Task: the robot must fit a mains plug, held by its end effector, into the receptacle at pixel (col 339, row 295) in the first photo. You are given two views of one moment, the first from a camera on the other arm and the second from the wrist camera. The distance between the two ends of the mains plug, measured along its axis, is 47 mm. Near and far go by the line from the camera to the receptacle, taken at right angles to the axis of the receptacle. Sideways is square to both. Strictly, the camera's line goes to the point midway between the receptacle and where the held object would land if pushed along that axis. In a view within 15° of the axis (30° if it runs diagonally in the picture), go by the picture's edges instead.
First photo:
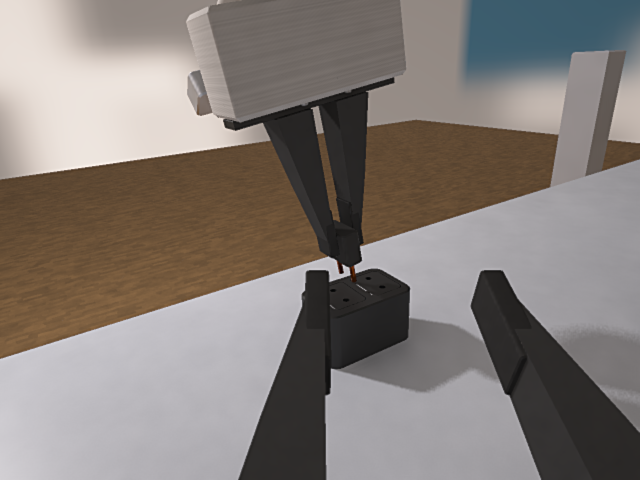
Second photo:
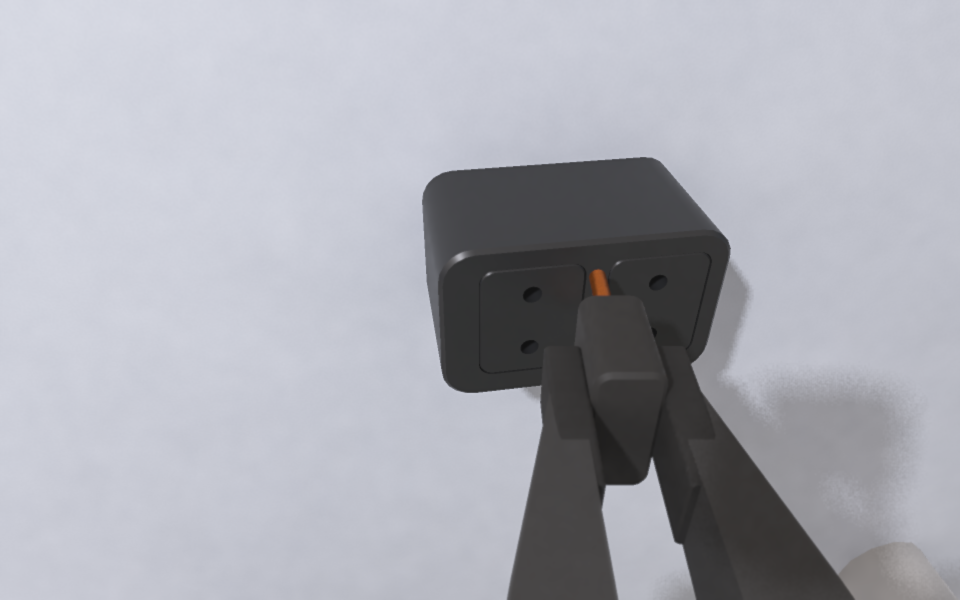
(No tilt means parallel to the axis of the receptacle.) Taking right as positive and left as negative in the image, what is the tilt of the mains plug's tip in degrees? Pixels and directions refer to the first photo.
8°
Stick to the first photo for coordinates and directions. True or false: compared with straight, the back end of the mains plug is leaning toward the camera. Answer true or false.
true
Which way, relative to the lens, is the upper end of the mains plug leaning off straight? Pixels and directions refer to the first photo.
Toward the lens
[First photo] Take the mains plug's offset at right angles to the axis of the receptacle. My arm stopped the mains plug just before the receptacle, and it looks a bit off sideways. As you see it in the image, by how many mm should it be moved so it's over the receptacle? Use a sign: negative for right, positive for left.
+7.2 mm
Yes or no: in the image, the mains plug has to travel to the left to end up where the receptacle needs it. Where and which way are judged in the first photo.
Yes
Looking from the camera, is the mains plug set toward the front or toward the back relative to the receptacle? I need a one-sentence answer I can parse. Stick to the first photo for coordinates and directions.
It is set toward the back.
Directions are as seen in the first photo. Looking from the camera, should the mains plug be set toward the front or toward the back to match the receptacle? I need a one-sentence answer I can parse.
It should be set toward the front.
